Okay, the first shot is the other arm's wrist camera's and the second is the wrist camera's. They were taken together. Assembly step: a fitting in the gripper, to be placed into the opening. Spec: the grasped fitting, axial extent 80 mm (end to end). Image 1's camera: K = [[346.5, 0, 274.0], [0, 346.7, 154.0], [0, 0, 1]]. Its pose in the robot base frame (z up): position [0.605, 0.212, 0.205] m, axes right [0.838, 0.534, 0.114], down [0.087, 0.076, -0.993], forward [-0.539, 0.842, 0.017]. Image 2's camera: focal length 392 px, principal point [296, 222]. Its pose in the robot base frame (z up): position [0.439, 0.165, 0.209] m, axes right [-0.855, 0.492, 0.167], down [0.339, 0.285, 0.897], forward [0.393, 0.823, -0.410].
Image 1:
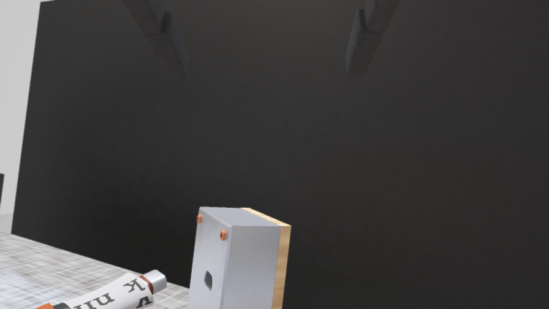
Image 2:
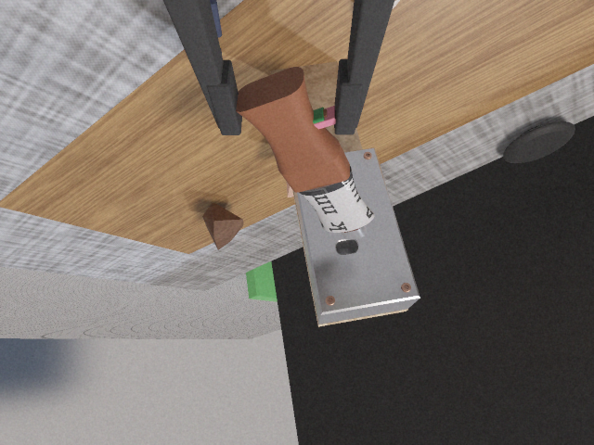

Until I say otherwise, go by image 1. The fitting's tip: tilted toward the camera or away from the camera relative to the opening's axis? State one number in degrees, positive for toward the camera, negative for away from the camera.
-16
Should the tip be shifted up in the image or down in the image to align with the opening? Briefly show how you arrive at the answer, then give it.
Tip at [160, 278], opening at [208, 280]
Gap along the axis ≈ 21.8 mm
Pushed straight in, it lands at [208, 275]
Its miss has a component of 5.0 px up in the image
Scale that way ≈ 2.26 px/mm
Offset = 5.0 / 2.26 = 2.2 mm
So: down
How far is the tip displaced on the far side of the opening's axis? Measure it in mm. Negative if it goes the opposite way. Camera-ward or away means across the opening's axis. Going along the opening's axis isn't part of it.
0.0
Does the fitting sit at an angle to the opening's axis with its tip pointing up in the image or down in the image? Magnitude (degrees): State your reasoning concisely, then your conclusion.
Tip at [160, 278]
20 mm back along its center line: [115, 299]
If it were straight, that would be at [110, 281]
The difference has a component of 18.4 px down in the image
At about 2.66 px/mm, that's 18.4 / 2.66 = 6.9 mm
Its tail end leans asin(6.9 / 20) = 20° that way, so its tip points up in the image
So: up, 20°
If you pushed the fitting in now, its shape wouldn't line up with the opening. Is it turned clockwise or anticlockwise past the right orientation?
It's turned clockwise past it.
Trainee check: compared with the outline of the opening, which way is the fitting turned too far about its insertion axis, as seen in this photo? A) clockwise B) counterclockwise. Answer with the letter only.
A
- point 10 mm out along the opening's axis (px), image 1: [186, 282]
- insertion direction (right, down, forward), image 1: [0.87, 0.11, 0.48]
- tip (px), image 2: [354, 232]
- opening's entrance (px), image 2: [347, 246]
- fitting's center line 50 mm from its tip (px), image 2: [309, 158]
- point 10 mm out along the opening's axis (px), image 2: [349, 238]
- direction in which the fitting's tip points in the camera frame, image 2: [0.42, 0.52, 0.74]
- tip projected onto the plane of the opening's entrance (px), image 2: [349, 250]
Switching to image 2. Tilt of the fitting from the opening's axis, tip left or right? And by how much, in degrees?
right, 26°
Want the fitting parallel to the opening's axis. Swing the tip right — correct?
no
